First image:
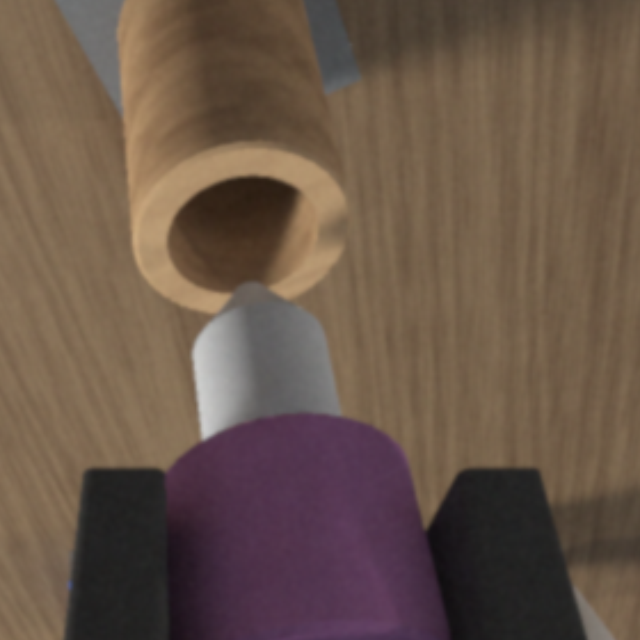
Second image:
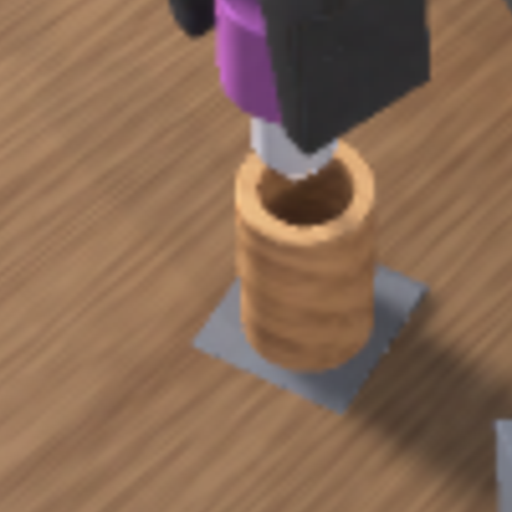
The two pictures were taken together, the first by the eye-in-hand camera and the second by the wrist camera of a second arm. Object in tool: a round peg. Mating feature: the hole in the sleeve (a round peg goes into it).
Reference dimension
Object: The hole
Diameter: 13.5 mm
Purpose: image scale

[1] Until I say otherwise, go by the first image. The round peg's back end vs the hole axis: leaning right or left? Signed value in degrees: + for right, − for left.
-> 0
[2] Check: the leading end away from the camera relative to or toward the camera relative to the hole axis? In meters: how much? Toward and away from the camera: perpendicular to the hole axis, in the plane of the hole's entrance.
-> Away, 0.0018 m
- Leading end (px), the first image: (250, 293)
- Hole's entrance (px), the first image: (242, 238)
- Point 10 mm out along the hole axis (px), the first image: (255, 321)
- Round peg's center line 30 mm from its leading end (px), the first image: (296, 591)
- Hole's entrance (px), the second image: (306, 187)
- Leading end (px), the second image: (296, 172)
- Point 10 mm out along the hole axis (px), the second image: (305, 141)
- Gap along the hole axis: 0.0049 m
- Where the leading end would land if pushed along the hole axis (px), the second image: (296, 195)
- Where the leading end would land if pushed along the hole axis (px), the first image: (244, 253)
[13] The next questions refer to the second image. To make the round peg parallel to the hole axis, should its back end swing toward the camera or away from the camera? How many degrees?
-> 0°
